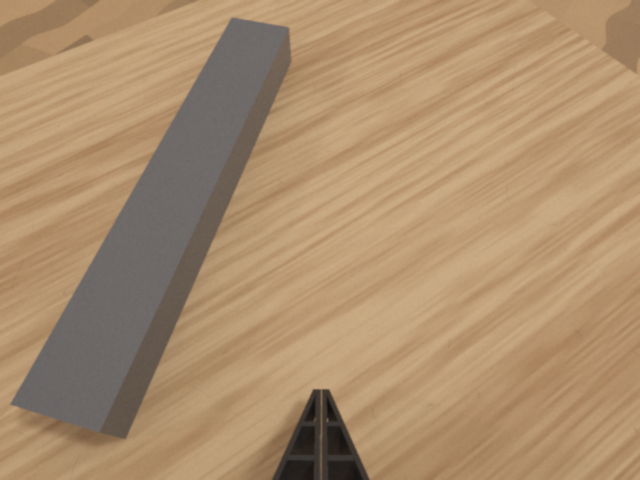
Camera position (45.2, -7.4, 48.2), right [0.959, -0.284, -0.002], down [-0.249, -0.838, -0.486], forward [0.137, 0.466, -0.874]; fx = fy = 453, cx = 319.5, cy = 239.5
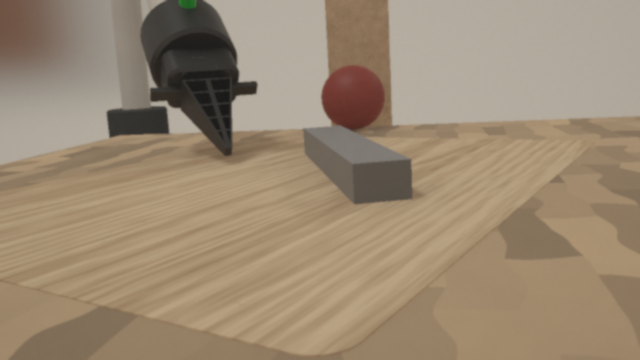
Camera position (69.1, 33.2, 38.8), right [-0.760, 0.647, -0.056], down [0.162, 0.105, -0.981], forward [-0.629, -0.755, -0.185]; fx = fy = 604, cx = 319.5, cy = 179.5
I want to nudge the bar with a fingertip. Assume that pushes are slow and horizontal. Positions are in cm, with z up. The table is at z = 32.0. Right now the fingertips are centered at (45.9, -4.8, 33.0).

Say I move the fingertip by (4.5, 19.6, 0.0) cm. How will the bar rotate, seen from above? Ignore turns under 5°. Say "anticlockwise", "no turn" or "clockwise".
no turn

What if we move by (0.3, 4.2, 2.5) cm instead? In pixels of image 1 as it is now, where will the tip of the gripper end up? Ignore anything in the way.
(292, 249)

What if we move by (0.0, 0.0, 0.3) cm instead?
(321, 396)

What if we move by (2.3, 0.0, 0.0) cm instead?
(389, 377)

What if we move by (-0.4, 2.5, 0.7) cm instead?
(288, 322)
